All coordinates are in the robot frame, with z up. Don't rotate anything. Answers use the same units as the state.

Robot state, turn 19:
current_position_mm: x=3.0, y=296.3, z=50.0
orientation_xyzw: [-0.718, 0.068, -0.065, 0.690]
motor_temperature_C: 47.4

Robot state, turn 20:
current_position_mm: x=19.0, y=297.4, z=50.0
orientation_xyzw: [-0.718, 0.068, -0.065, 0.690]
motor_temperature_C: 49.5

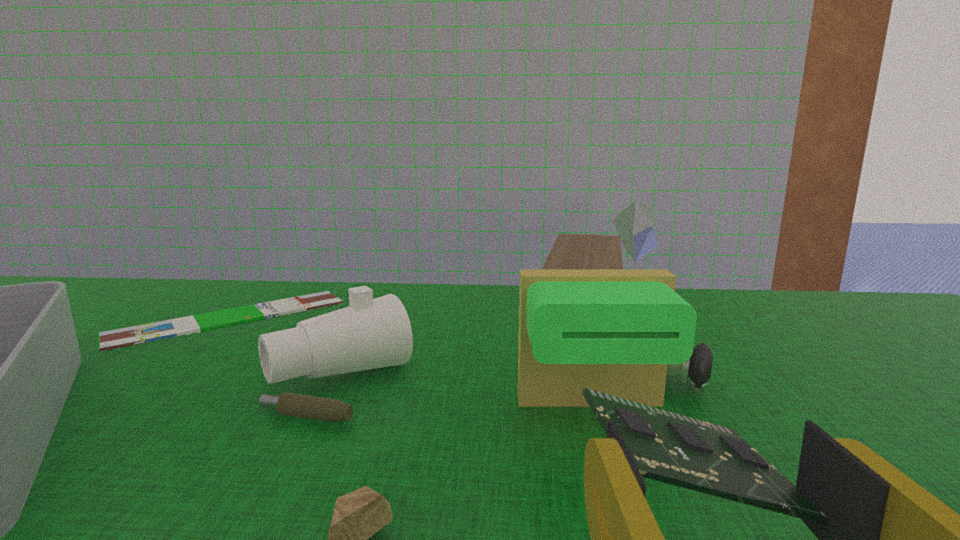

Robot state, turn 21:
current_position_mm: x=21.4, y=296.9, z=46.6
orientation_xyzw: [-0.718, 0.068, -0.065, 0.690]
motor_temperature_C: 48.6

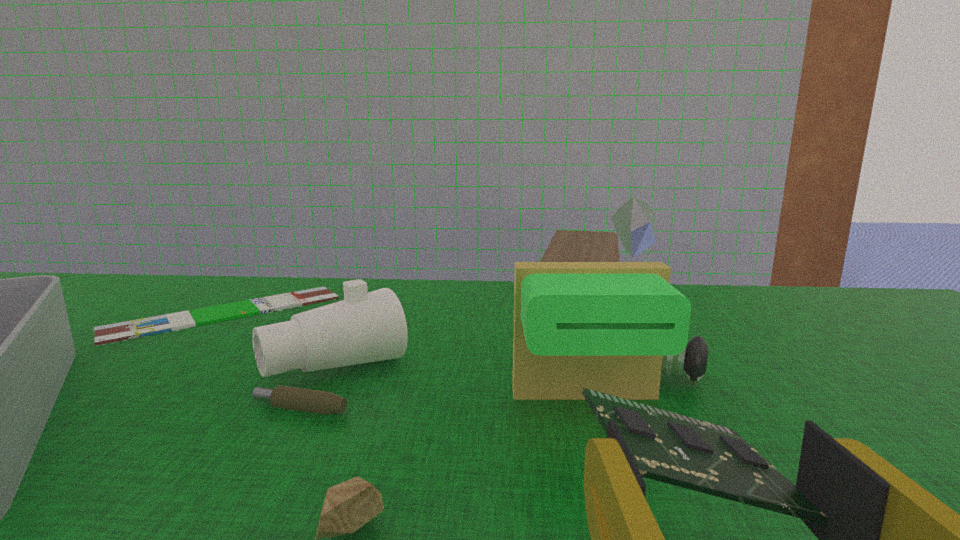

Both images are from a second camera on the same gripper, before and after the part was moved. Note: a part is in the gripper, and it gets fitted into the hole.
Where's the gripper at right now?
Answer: x=21.4, y=296.9, z=46.6
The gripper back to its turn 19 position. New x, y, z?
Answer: x=3.0, y=296.3, z=50.0
